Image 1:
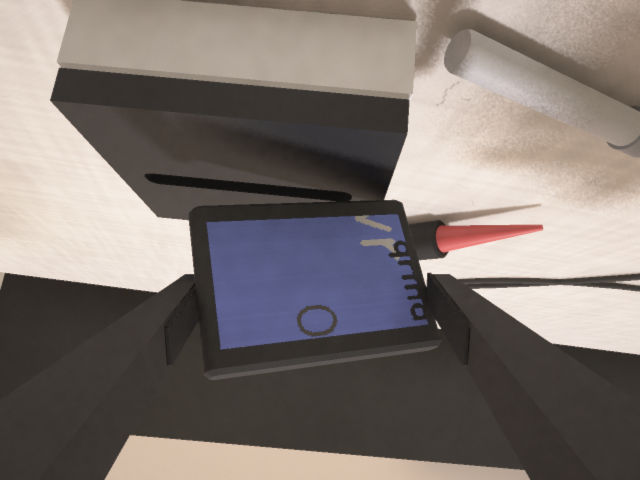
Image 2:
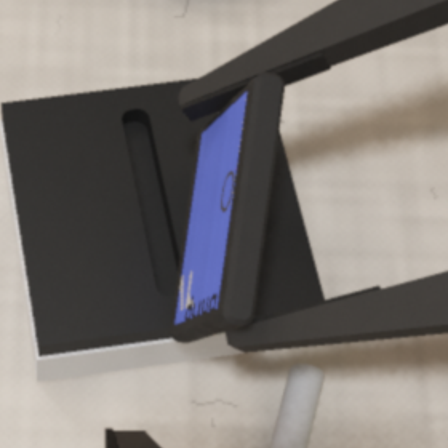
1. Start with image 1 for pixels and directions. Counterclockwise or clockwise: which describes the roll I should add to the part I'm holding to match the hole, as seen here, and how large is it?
Counterclockwise, 16°.
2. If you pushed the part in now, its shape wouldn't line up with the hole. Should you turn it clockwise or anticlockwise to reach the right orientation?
Turn it anticlockwise.
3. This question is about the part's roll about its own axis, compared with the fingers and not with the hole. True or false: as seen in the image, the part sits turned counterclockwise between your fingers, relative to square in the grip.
False
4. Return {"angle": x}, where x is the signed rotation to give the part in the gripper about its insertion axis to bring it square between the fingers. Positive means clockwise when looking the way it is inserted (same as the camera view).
{"angle": -16}
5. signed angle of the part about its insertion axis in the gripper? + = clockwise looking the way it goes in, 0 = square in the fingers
+16°
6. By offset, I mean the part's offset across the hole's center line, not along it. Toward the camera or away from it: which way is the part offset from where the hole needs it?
Toward
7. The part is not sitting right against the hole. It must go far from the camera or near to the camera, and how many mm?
Far from the camera, by 9 mm.
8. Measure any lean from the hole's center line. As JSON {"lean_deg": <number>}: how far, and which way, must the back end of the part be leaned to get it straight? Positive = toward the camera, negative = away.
{"lean_deg": -10}
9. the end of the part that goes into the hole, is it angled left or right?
left
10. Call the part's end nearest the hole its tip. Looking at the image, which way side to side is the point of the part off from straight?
Left
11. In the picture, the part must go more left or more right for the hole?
More left
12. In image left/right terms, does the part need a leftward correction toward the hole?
Yes
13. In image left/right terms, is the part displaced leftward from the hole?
No
